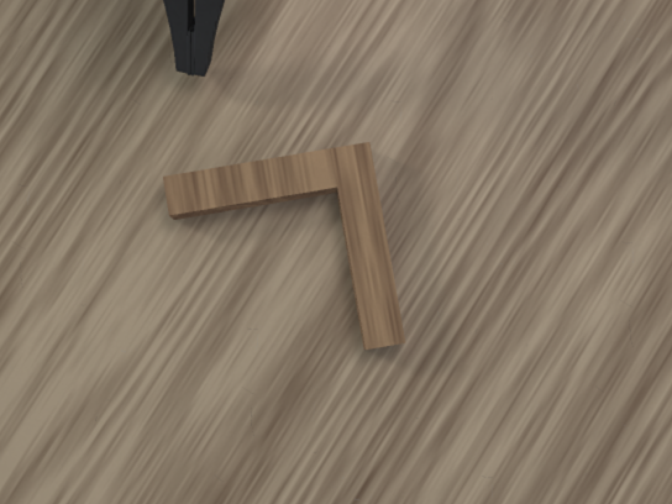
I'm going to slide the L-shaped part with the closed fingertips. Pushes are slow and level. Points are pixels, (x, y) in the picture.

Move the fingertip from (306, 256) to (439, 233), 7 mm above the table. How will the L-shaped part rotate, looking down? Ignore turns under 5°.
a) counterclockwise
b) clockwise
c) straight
a
